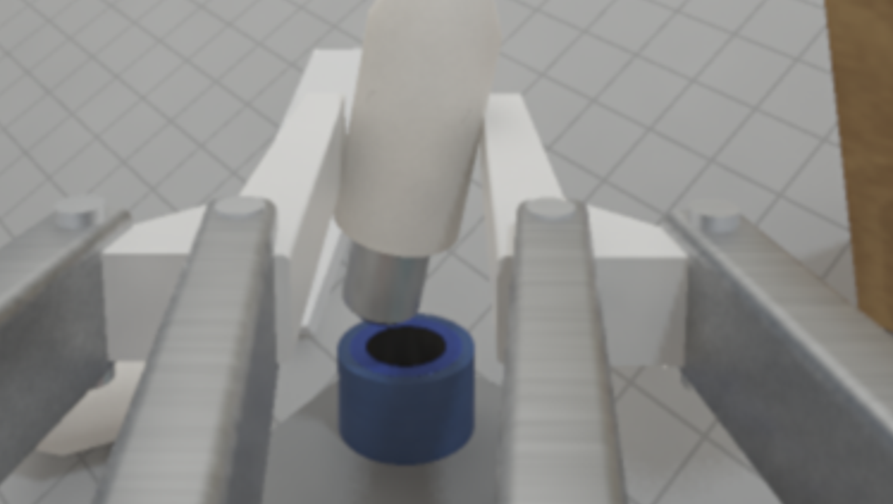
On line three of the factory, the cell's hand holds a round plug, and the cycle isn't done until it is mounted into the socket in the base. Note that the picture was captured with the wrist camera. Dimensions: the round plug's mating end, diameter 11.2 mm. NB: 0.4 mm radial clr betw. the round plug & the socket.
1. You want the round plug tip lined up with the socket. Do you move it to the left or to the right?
right

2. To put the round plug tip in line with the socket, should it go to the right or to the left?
right

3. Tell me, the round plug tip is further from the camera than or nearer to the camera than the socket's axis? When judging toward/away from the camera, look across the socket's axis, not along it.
nearer

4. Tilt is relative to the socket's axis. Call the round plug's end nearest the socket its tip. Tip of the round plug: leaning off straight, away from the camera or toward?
Away

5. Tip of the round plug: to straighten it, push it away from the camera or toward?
Toward

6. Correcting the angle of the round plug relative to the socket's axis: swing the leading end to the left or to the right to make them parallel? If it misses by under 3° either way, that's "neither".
right

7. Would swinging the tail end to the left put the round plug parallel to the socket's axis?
yes
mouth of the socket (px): (406, 345)
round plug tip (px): (378, 309)
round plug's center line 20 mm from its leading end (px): (404, 182)
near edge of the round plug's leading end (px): (378, 325)
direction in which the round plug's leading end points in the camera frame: [-0.18, 0.94, 0.28]
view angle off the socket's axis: 61°
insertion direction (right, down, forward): [0.00, 0.98, 0.18]
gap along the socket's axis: 8 mm
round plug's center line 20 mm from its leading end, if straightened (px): (377, 173)
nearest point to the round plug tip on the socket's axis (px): (405, 295)
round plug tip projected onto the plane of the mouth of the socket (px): (379, 360)
